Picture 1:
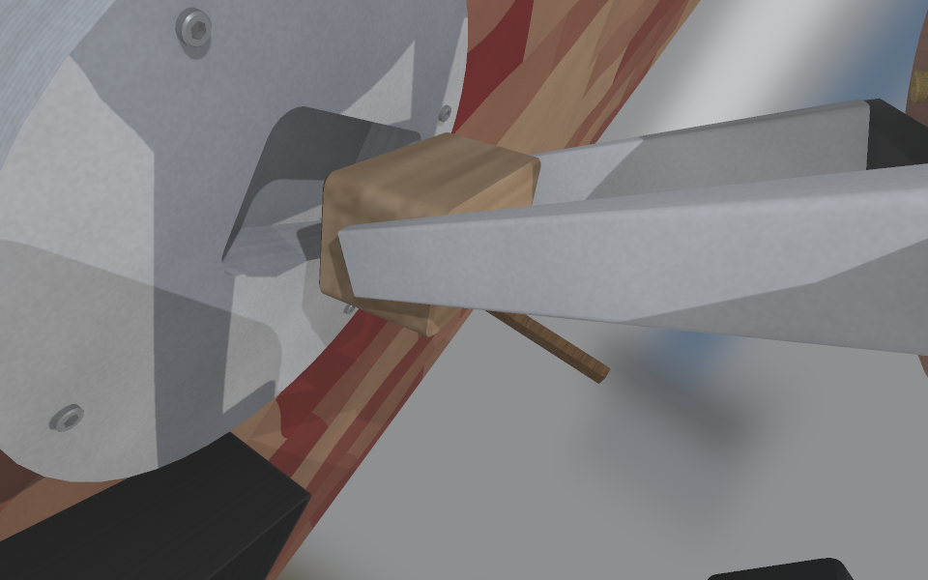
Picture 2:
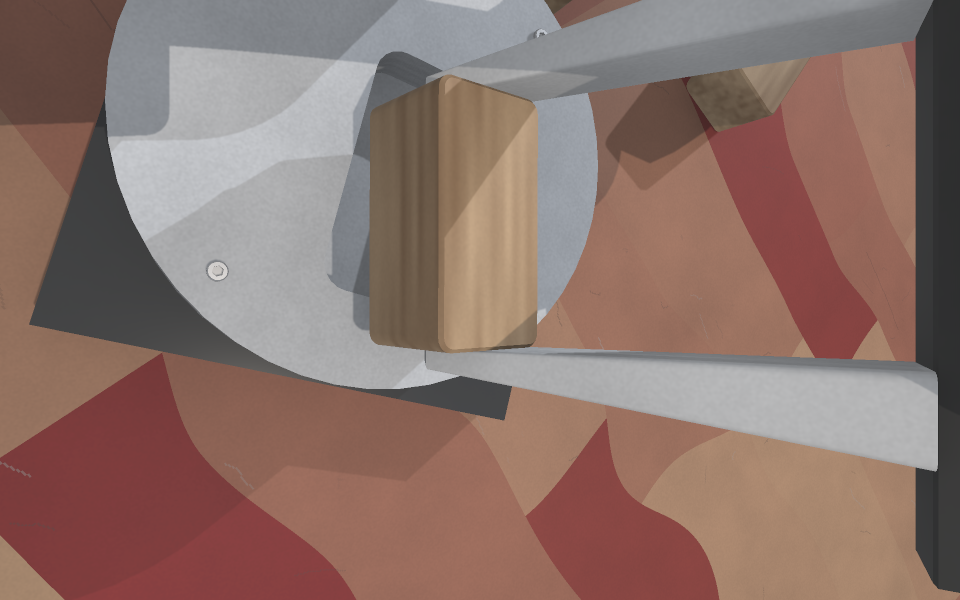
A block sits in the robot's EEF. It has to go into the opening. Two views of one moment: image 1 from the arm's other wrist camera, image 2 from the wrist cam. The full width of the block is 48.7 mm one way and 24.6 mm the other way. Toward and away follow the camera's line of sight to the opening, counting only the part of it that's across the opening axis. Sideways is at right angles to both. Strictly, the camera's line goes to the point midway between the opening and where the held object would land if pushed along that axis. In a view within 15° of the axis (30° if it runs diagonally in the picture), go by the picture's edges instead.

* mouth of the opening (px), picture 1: [339, 194]
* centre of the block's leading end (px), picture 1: [390, 203]
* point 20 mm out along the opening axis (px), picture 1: [421, 245]
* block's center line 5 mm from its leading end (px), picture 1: [410, 210]
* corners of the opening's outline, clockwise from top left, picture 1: [281, 101], [427, 134], [372, 247], [211, 281]
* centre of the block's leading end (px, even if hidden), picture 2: [417, 230]
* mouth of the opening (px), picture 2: [417, 184]
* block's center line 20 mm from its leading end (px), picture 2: [478, 221]
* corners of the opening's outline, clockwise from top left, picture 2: [383, 41], [502, 99], [449, 319], [317, 282]
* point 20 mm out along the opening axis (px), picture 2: [454, 166]
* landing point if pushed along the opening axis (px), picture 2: [408, 232]
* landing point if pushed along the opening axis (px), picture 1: [368, 190]

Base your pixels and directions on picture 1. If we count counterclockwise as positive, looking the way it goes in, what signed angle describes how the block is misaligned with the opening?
15°

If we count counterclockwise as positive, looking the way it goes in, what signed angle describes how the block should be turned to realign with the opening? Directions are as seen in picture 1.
-15°

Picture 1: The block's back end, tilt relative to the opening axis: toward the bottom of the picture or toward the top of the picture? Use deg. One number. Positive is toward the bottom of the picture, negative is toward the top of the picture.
-12

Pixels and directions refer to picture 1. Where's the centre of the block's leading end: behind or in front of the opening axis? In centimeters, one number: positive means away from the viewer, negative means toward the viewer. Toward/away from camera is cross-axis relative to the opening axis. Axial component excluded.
1.07

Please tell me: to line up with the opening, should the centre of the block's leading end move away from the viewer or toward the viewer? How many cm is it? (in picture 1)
toward, 1.07 cm

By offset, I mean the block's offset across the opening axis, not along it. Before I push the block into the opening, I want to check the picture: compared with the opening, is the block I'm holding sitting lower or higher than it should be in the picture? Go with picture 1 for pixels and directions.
higher

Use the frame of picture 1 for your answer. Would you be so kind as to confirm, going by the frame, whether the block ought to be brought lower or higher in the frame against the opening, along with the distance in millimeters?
Lower, 3.9 mm

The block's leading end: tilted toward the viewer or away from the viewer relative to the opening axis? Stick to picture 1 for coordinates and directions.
away

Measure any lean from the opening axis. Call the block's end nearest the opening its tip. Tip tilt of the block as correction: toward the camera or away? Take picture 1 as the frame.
As correction, the tip should be tilted 7° toward the camera.

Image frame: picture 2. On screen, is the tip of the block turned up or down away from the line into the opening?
up

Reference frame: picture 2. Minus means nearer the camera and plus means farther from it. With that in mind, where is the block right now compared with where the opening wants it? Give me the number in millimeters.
-6.5 mm

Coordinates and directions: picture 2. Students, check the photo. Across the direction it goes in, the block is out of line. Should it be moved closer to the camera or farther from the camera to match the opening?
Farther
